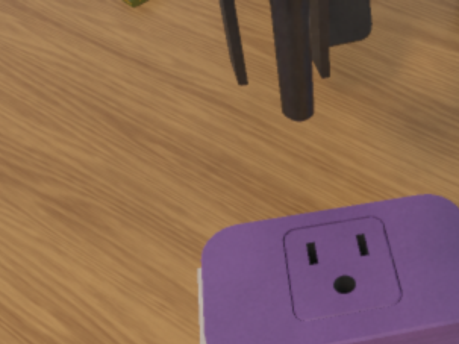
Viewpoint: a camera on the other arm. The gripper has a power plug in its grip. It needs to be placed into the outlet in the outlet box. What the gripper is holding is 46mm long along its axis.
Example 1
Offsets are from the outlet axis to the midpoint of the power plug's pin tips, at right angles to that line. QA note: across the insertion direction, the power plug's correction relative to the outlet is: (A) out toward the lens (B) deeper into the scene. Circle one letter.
B
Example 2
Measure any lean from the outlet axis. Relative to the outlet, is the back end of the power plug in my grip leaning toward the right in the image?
Yes
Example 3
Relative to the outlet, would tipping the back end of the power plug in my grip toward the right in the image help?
No
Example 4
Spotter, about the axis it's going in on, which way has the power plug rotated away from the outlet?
Counterclockwise
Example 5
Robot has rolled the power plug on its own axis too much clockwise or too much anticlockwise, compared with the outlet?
anticlockwise
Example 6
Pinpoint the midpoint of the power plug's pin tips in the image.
(288, 90)
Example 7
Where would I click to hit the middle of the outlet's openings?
(340, 265)
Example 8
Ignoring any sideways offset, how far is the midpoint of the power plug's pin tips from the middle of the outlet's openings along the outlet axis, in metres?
0.0459 m
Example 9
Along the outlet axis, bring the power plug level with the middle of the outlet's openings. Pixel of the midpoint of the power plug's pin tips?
(329, 274)
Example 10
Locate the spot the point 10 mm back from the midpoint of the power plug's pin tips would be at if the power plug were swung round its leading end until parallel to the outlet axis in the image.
(272, 18)
